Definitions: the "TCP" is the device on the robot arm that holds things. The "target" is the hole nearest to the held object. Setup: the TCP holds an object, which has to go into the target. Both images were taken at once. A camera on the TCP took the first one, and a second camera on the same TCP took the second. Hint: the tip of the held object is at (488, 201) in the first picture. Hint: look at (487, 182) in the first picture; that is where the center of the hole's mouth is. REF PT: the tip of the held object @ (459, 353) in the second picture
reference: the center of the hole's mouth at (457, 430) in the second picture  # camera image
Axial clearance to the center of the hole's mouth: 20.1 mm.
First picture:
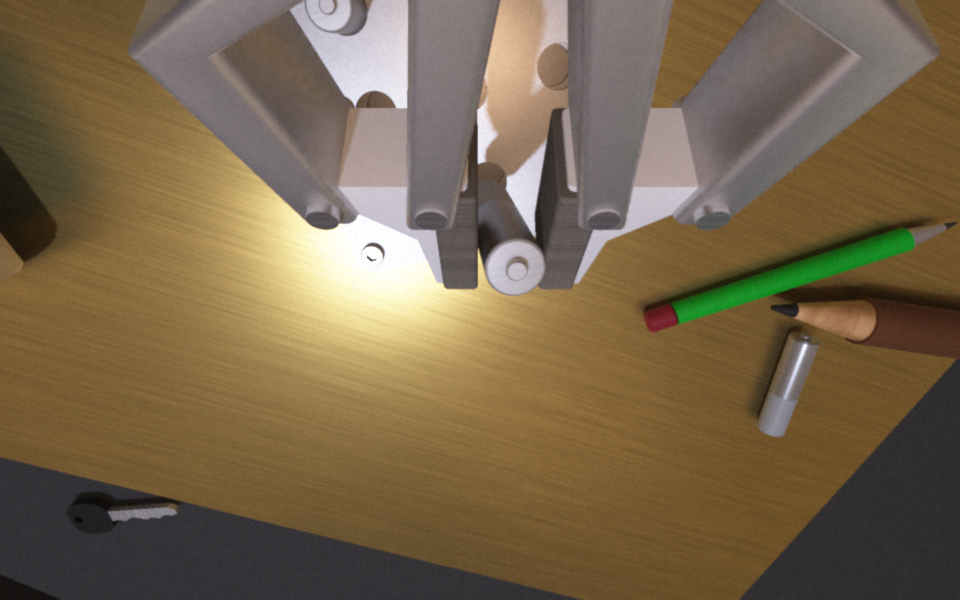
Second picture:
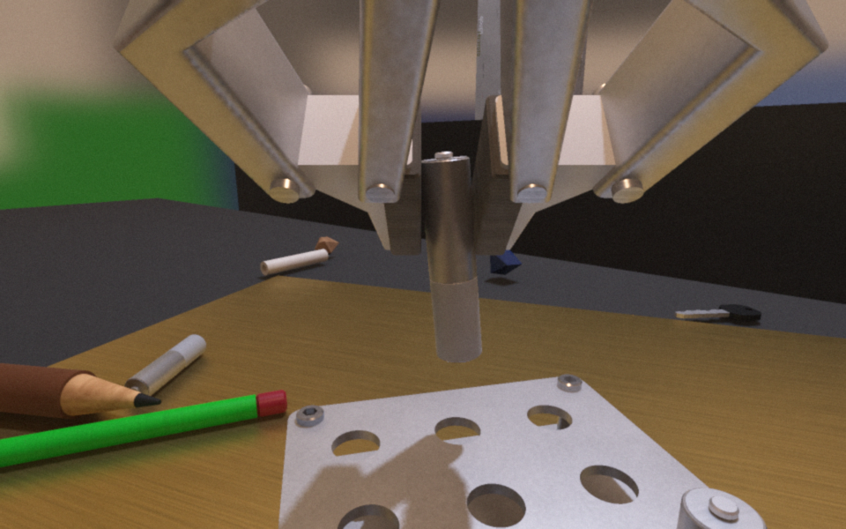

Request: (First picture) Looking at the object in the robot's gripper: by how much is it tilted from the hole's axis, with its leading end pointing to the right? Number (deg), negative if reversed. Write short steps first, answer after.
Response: Leading end at (488, 201)
30 mm back along its center line: (504, 241)
If it were straight, that would be at (490, 242)
The difference has a component of 14.4 px to the right
At about 5.21 px/mm, that's 14.4 / 5.21 = 2.8 mm
Its rear end leans asin(2.8 / 30) = 5° that way, so its leading end points to the left
Answer: -5
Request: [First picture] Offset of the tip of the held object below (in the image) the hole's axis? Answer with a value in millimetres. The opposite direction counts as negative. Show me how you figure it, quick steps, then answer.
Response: Leading end at (488, 201), hole at (487, 182)
Gap along the axis ≈ 20.1 mm
Pushed straight in, it lands at (487, 182)
Its miss has a component of 0.3 px toward the bottom of the picture
Scale that way ≈ 3.58 px/mm
Offset = 0.3 / 3.58 = 0.1 mm
Answer: 0.1
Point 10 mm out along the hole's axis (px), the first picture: (487, 190)
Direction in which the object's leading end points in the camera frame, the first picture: [-0.09, -0.43, 0.90]
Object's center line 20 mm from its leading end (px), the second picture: (452, 270)
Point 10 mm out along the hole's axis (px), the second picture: (458, 392)
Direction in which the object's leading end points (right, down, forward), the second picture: [0.09, 0.96, 0.25]
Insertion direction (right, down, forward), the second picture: [0.00, 0.97, 0.24]
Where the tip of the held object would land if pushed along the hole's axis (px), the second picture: (457, 429)
